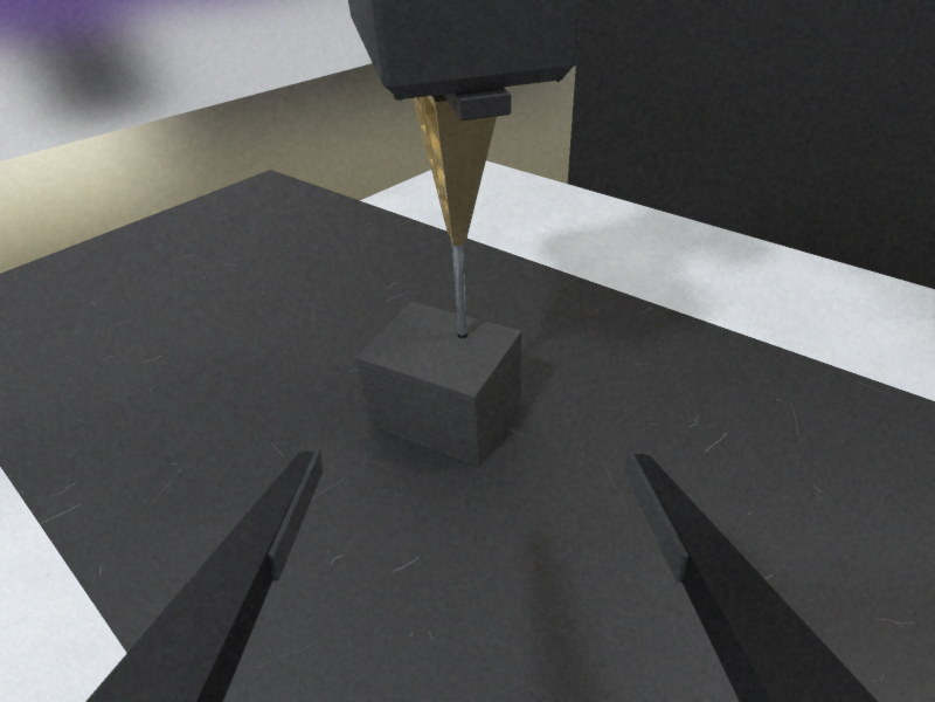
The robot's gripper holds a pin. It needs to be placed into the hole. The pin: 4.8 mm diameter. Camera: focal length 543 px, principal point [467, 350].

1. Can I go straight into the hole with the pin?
Yes. It's lined up and straight, so slide it straight in.
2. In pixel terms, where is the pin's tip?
[462, 332]
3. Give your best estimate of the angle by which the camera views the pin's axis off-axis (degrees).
51 degrees
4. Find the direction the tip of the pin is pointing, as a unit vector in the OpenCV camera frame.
[0.04, 0.75, 0.66]
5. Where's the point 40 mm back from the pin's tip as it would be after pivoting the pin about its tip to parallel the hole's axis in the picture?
[457, 263]
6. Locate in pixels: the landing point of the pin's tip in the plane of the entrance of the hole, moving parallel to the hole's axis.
[462, 334]
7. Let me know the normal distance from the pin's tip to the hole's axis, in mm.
0 mm
